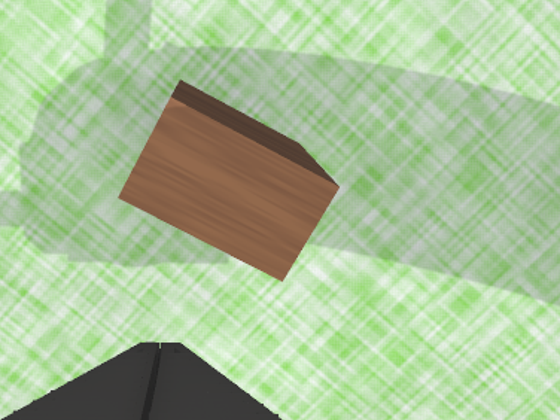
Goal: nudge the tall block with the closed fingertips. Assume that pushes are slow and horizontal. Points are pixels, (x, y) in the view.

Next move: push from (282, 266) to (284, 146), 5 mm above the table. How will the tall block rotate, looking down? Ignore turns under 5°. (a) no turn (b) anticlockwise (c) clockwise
b
